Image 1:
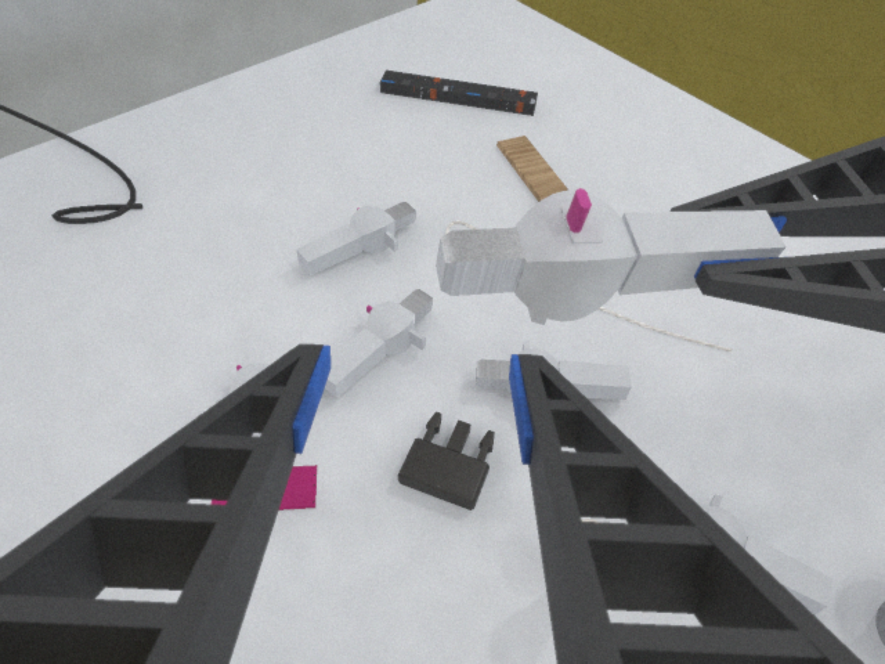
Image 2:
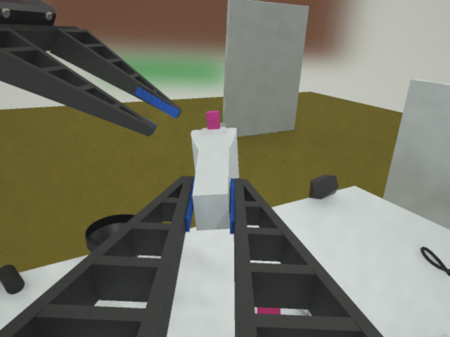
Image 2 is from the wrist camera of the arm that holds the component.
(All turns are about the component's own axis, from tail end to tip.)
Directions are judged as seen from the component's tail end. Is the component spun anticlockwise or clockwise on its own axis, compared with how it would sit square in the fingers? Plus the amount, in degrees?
Anticlockwise, 6°
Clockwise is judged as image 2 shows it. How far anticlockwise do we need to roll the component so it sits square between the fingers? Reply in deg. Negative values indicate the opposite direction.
-6
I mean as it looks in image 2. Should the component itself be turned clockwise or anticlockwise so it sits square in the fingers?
Clockwise
